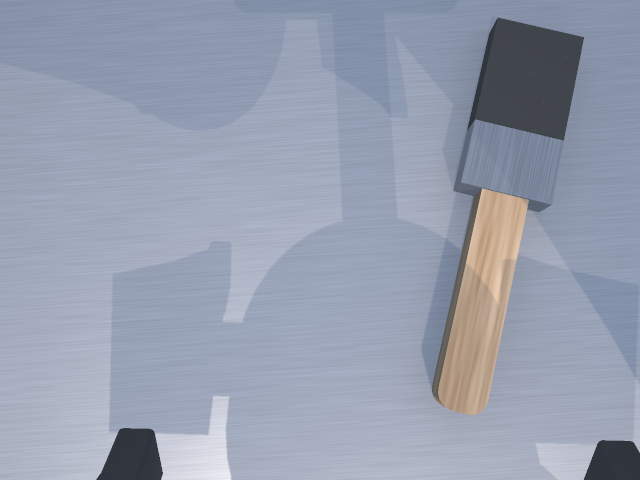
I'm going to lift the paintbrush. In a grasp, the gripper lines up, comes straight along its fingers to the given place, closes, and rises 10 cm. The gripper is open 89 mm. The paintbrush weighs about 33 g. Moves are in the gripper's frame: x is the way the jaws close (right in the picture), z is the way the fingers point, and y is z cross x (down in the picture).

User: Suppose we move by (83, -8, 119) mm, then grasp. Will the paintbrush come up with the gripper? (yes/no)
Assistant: yes
